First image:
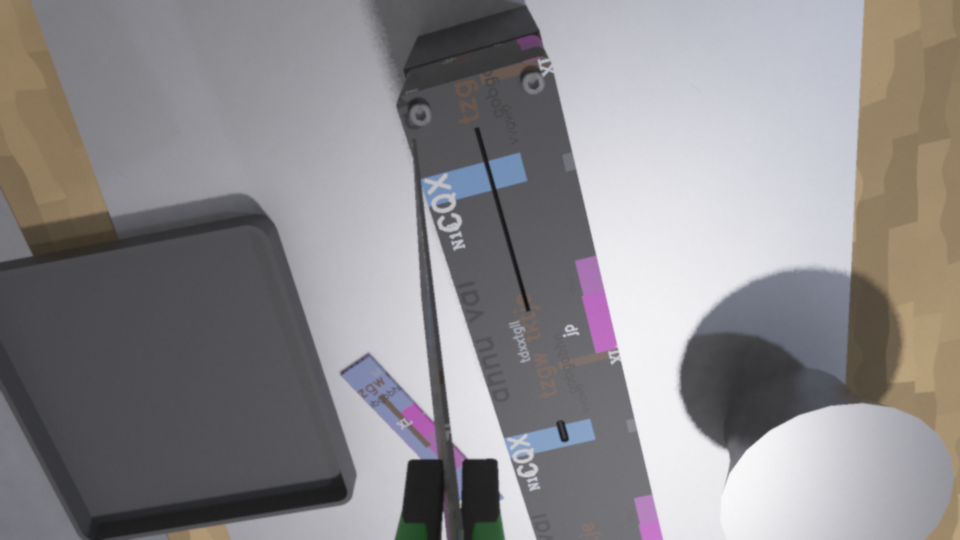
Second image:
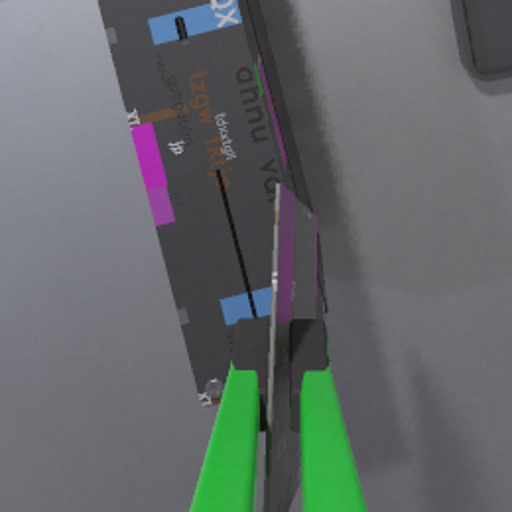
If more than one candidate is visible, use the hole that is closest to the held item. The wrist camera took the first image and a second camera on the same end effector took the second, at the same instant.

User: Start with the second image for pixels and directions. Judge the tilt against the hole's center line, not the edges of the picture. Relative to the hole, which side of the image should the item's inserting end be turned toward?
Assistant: Left

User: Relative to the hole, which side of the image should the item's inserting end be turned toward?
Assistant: Left

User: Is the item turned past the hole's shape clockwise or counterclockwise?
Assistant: clockwise

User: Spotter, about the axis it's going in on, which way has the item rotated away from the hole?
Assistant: Clockwise

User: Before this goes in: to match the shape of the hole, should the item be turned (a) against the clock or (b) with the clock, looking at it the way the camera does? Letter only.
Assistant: a

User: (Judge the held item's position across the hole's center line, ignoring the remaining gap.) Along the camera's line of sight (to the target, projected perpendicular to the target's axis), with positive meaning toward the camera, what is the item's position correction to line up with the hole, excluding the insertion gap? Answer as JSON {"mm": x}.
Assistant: {"mm": 7.8}

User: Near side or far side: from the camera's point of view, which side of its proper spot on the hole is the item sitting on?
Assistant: Far side

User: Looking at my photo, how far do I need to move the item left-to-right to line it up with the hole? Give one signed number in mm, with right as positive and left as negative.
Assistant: -21.2 mm

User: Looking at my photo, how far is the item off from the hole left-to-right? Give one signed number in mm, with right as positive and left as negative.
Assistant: +21.2 mm

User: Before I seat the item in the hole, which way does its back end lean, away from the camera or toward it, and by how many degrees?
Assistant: Toward the camera, by 25 degrees.

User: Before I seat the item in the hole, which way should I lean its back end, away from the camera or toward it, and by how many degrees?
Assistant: Away from the camera, by 25 degrees.
